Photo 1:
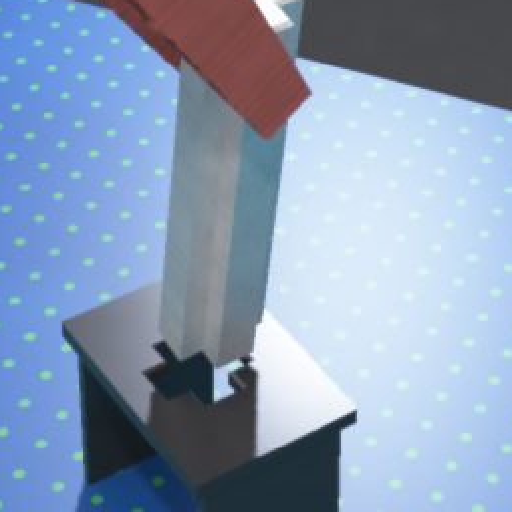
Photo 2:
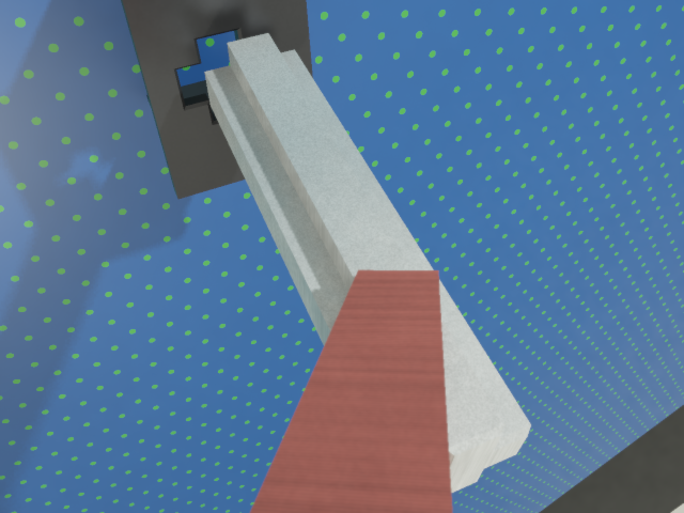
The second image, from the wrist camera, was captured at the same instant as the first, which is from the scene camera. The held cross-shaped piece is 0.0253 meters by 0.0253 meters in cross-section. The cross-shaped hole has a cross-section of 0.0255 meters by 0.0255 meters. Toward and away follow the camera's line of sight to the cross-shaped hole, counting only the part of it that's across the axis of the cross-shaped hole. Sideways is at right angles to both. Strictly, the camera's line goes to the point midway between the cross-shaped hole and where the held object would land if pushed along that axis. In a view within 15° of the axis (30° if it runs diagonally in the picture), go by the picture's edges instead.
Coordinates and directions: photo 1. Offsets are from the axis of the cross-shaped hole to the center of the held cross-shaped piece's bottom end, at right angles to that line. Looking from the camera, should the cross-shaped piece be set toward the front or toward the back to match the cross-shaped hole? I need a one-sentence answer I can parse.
It should be set toward the front.
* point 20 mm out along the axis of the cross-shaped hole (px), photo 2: [247, 112]
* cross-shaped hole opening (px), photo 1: [198, 366]
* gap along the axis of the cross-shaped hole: 7.2 mm
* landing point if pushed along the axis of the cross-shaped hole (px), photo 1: [210, 350]
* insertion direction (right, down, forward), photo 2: [-0.40, -0.62, 0.67]
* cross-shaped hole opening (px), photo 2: [225, 78]
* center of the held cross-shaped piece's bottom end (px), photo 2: [250, 75]
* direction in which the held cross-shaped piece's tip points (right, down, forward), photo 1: [-0.13, 0.80, 0.59]
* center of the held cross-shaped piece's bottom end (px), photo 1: [210, 330]
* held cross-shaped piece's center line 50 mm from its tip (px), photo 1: [223, 200]
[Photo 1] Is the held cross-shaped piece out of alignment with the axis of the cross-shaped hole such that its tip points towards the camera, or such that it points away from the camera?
away
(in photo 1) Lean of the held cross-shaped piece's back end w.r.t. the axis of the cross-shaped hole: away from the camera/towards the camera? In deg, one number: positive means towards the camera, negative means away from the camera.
8.4
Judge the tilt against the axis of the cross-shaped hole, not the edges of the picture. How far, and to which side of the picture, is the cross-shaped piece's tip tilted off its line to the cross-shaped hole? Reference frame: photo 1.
4.4° to the left
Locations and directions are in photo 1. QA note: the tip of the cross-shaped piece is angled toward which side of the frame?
Left
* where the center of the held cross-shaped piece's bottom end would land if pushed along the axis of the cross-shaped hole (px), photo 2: [242, 63]
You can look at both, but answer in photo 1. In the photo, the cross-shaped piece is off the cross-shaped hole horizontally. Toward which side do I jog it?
The left side
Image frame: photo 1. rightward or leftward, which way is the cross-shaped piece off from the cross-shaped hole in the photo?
rightward
